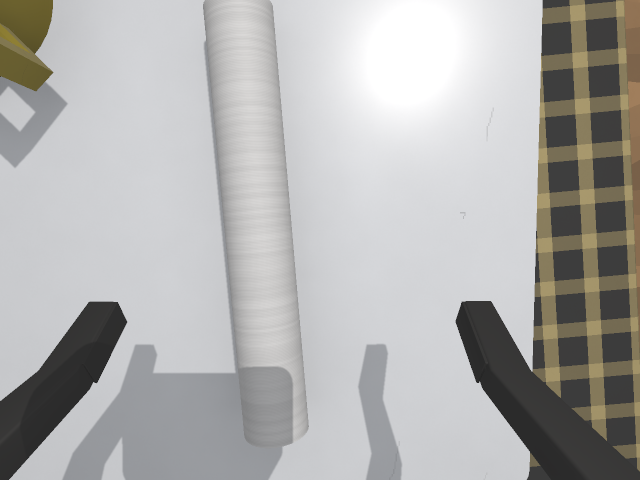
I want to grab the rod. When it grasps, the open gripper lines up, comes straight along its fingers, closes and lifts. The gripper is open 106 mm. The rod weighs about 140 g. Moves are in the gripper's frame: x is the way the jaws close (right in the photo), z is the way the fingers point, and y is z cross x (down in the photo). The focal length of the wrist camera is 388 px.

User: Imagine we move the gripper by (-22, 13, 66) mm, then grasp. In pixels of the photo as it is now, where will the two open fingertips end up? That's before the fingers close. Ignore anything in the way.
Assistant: (142, 223) and (367, 223)

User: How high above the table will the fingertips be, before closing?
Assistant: 19 mm

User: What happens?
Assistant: It's held firmly, and lifts cleanly.

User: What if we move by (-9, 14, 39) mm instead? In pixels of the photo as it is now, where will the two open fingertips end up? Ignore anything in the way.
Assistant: (149, 263) and (403, 262)

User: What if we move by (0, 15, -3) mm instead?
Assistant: (133, 347) and (451, 347)

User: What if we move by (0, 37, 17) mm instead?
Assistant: (168, 339) and (427, 339)

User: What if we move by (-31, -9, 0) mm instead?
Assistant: (9, 292) and (360, 291)

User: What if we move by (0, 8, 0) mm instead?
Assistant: (130, 328) and (452, 327)

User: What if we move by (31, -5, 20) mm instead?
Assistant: (229, 258) and (535, 257)

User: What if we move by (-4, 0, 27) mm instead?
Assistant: (142, 256) and (428, 255)

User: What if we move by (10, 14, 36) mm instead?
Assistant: (194, 267) and (451, 267)
